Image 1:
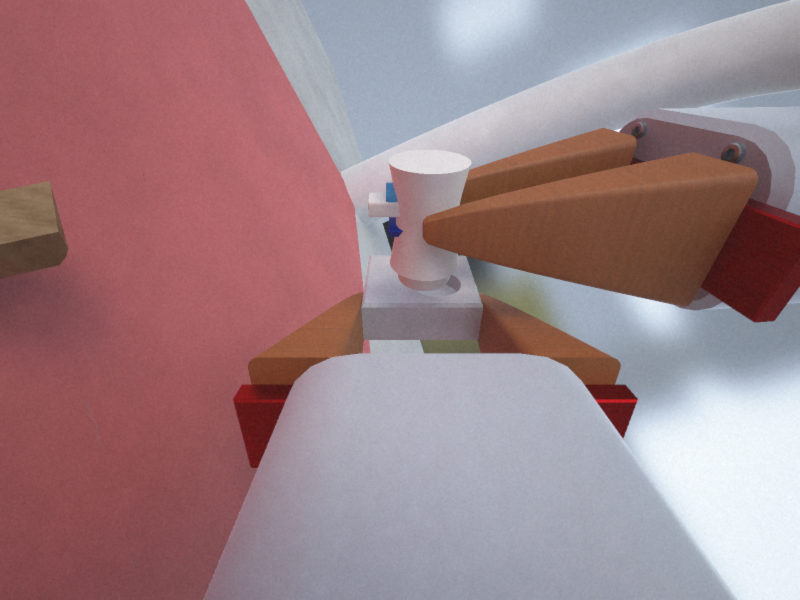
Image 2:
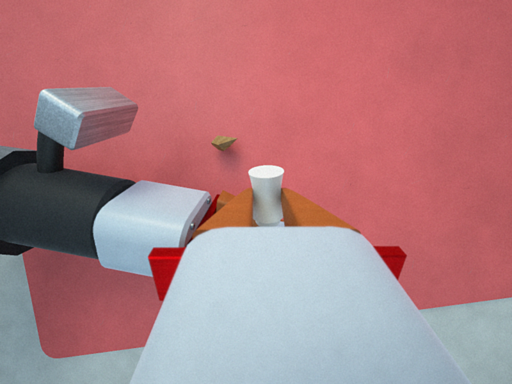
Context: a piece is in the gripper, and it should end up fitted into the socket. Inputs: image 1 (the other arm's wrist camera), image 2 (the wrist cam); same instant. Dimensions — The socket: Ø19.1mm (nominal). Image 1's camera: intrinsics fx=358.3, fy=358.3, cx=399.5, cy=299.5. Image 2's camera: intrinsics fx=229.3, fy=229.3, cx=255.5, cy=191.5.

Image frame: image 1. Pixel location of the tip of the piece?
(423, 277)
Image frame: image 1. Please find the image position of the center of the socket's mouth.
(435, 283)
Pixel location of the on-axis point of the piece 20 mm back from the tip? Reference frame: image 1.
(426, 219)
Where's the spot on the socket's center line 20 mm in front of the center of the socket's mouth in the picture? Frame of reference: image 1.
(439, 234)
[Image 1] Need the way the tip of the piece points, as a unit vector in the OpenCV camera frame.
[-0.01, 0.80, 0.60]
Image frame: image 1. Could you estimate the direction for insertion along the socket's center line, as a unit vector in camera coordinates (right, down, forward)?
[0.00, 0.83, 0.56]
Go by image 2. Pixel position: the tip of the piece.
(267, 221)
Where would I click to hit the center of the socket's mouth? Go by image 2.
(291, 243)
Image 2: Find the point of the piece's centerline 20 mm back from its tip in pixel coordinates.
(267, 195)
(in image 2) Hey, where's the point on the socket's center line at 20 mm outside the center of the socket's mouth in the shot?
(293, 218)
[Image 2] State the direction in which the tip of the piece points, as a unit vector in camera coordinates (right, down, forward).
[0.05, 0.90, 0.43]
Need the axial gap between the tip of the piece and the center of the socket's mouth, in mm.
12.4
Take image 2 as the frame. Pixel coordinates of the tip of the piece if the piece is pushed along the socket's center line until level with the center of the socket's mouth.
(267, 236)
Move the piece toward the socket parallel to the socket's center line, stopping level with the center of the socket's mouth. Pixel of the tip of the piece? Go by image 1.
(422, 308)
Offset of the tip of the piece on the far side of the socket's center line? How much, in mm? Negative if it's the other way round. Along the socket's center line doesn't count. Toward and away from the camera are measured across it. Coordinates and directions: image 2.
5.9
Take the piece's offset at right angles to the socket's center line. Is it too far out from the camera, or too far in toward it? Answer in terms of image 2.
Too far out from the camera, 5.9 mm.
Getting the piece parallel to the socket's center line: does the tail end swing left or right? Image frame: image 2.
right
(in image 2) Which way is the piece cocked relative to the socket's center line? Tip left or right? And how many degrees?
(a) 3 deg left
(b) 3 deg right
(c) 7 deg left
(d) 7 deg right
b
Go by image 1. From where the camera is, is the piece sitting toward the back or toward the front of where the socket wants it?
front
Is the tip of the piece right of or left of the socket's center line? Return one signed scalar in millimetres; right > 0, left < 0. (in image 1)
-4.5
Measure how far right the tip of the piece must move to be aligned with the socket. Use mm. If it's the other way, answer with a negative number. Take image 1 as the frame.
4.5
